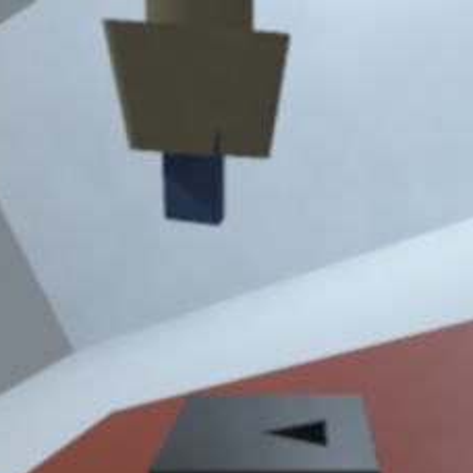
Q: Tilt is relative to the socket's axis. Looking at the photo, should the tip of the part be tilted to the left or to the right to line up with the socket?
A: To the right.
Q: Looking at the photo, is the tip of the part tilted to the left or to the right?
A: To the left.
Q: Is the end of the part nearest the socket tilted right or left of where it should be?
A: left
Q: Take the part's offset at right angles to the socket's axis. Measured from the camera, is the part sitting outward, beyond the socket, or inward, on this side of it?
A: Outward
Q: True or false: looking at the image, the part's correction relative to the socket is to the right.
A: True
